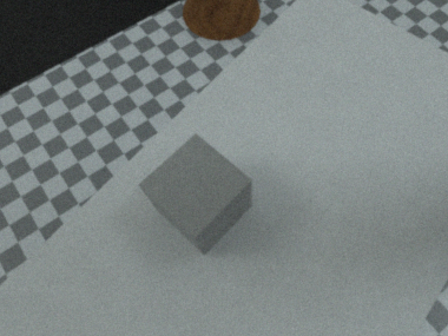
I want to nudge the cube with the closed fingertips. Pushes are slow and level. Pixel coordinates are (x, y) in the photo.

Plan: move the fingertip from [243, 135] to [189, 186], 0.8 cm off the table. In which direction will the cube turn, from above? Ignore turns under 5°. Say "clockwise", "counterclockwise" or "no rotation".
counterclockwise
